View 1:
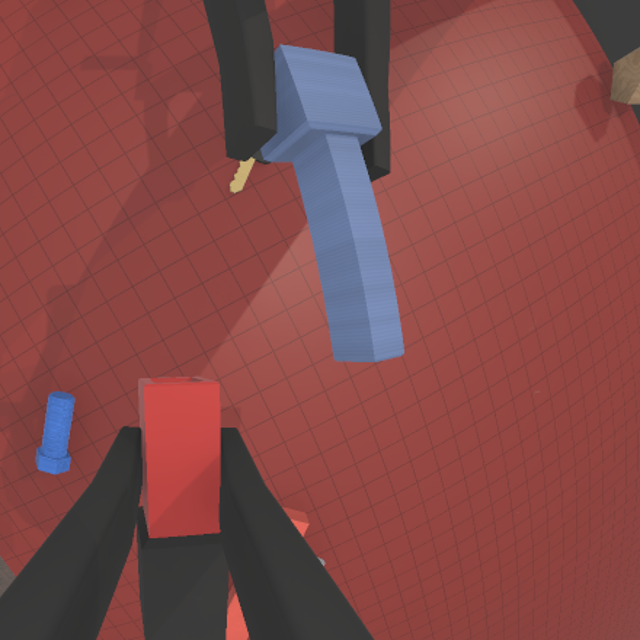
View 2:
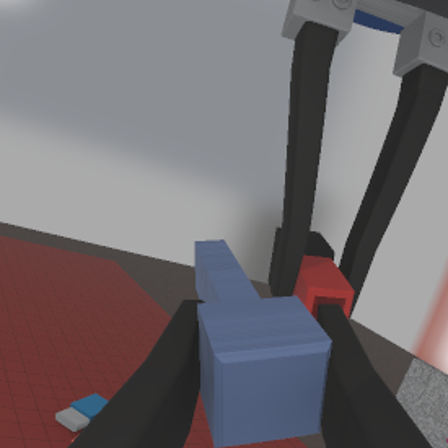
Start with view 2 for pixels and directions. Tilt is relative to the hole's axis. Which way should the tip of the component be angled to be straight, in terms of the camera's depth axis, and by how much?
Away from the camera, 3°
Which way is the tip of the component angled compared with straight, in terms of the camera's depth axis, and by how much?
Toward the camera, 3°
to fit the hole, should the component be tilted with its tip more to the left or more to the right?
right
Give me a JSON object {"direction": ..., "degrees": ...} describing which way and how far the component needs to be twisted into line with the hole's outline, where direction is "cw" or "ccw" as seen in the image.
{"direction": "cw", "degrees": 7}
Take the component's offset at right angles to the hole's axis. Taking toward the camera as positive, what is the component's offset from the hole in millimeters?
25.8 mm
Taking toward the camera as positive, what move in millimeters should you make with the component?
-25.8 mm
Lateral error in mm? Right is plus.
-23.3 mm
